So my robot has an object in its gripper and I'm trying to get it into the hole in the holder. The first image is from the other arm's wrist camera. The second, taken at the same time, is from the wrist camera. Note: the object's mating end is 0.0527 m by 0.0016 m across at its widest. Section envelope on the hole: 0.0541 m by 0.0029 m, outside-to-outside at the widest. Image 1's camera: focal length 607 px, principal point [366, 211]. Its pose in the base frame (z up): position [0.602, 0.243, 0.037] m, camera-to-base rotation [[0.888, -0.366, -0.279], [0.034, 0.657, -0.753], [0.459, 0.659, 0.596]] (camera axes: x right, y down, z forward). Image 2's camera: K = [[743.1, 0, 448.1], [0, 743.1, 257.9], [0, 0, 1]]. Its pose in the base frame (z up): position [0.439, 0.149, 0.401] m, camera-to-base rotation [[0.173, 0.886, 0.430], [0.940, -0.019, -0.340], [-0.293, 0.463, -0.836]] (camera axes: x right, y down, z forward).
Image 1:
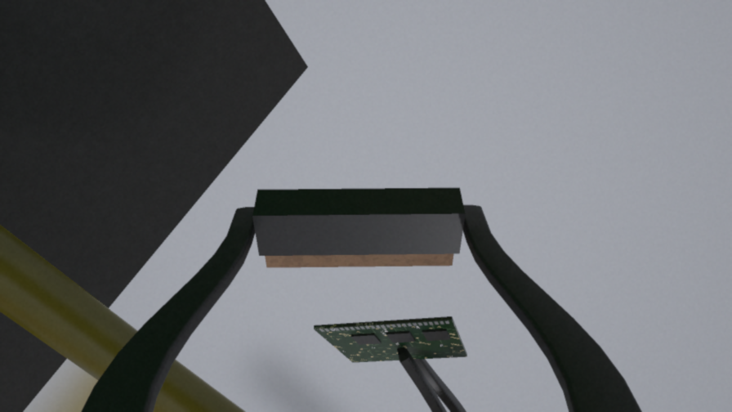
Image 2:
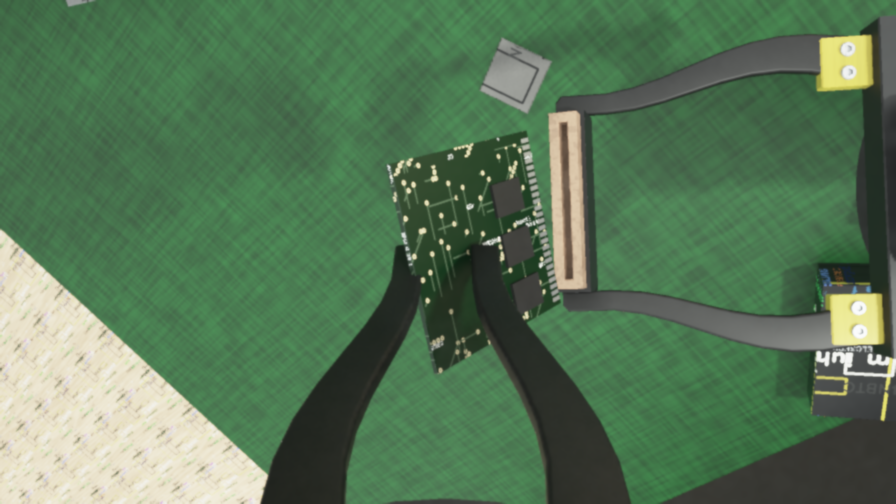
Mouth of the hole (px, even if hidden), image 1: [359, 256]
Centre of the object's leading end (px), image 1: [381, 322]
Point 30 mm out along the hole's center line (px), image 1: [360, 314]
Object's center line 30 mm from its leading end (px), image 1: [396, 342]
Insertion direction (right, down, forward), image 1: [0.00, -0.75, -0.66]
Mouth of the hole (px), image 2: [565, 200]
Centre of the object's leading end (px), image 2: [542, 218]
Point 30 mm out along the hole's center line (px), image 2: [546, 193]
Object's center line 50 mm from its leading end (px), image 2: [432, 263]
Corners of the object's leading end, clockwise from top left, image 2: [523, 133], [527, 132], [560, 300], [556, 300]
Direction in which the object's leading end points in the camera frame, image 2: [0.64, -0.26, 0.73]
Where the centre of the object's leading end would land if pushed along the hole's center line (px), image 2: [565, 223]
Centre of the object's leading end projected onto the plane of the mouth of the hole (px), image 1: [382, 255]

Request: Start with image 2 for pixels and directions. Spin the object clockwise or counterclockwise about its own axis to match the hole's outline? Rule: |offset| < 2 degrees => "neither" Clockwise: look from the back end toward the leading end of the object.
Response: Clockwise

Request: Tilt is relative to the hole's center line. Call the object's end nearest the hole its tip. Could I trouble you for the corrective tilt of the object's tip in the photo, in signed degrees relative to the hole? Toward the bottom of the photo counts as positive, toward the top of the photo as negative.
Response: +15.0°

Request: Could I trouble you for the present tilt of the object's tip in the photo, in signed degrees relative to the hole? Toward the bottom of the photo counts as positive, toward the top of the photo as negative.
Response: -15.0°

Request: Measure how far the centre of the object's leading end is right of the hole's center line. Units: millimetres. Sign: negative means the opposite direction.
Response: -0.1

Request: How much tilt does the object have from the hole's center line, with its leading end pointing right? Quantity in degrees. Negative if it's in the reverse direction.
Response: 20.6

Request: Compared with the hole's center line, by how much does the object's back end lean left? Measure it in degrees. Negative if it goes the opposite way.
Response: 20.6

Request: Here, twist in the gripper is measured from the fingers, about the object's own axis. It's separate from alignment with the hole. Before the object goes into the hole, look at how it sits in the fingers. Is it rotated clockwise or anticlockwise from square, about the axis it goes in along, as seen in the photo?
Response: It's rotated anticlockwise from square.

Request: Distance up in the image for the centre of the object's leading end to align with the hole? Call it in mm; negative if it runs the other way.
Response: 7.8

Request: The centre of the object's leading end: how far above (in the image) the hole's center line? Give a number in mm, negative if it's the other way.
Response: -7.8
